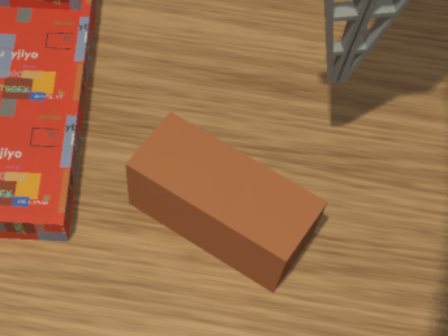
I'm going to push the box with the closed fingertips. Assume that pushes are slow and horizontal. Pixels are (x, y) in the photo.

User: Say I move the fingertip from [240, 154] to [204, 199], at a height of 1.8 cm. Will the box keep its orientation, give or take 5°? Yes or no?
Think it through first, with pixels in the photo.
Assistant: In the photo, it goes mostly down.
The center of mass is at [222, 202]. Projected to the push's height, it's at [221, 208].
The push's line passes left of the center of mass.
Pushing down, left of the center of mass, turns it counterclockwise.
Answer: No
